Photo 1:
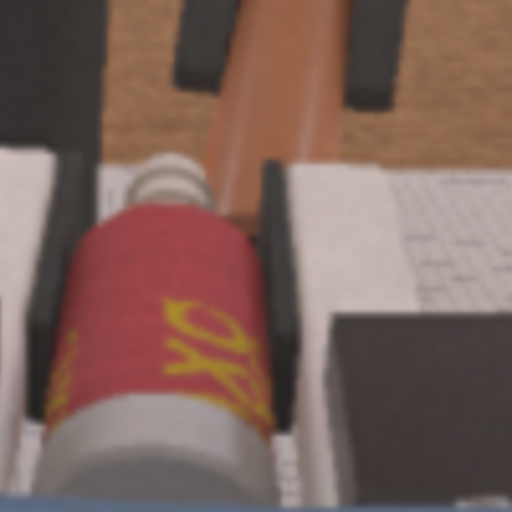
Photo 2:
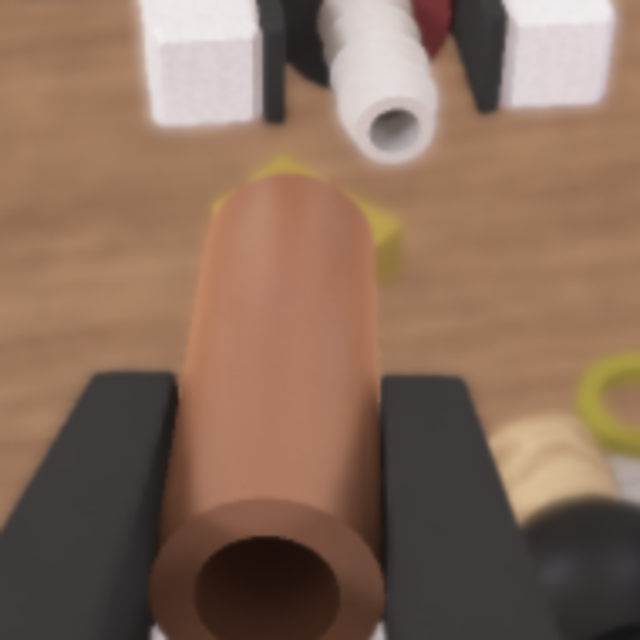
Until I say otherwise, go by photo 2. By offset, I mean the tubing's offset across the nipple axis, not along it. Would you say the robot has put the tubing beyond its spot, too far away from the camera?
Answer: Yes
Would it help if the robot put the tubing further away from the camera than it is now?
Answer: No
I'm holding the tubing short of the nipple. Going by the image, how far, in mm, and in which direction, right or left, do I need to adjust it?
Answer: 10.7 mm, right
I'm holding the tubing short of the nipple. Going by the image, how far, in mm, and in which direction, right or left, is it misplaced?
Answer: 10.7 mm, left
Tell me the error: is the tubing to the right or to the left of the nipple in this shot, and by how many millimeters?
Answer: To the left, 10.7 millimeters
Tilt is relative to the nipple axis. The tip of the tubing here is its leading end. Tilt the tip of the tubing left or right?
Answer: Left
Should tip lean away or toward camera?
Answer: toward
